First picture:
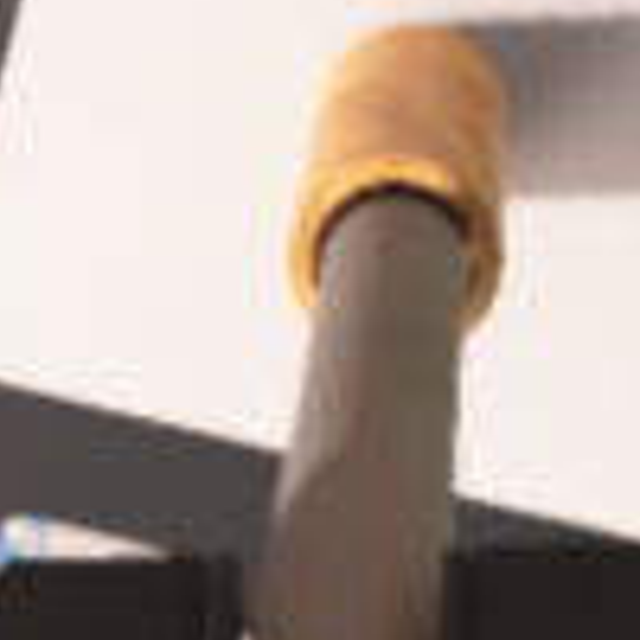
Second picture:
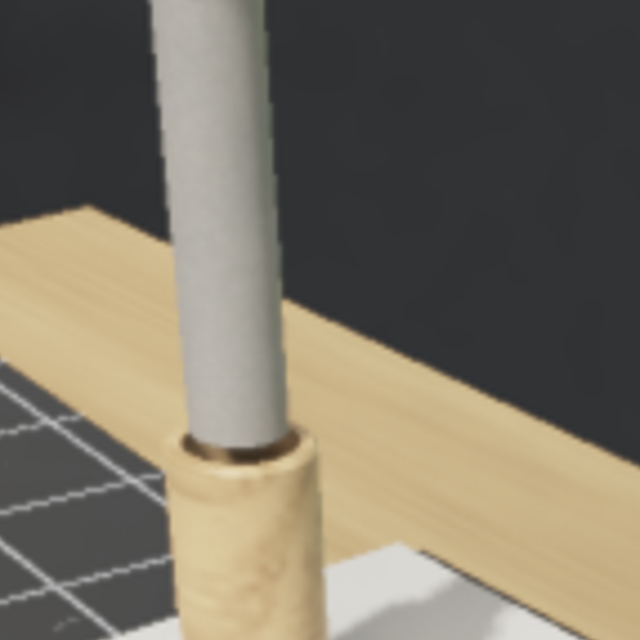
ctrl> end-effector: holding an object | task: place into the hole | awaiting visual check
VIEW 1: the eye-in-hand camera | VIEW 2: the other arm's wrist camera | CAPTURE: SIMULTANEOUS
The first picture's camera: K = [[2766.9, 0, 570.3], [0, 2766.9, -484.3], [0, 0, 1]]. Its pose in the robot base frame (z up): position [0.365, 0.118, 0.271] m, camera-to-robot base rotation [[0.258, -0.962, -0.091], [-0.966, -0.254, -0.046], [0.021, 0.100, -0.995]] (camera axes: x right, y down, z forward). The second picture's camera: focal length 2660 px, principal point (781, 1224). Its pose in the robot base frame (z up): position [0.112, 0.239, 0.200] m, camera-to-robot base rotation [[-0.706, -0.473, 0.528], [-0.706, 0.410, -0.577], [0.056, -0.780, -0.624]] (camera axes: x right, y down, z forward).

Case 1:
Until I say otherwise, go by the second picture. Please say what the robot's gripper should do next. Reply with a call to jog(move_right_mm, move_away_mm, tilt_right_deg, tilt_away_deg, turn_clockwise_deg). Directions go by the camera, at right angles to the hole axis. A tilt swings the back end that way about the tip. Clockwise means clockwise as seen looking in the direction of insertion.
jog(0.0, -0.1, 0, 0, 0)
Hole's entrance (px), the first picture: (394, 262)
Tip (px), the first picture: (395, 268)
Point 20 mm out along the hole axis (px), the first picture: (379, 397)
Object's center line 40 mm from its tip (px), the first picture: (356, 583)
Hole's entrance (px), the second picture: (240, 441)
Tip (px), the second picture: (239, 427)
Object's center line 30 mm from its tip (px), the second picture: (212, 71)
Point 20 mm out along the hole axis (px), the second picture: (224, 211)
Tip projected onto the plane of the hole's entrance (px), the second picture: (240, 440)
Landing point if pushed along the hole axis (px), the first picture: (395, 261)
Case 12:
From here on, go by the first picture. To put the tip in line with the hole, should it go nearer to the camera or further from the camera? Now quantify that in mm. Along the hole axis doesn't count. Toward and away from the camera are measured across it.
Further, 0.1 mm
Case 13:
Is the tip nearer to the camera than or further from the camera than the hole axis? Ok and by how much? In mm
Nearer, 0.1 mm
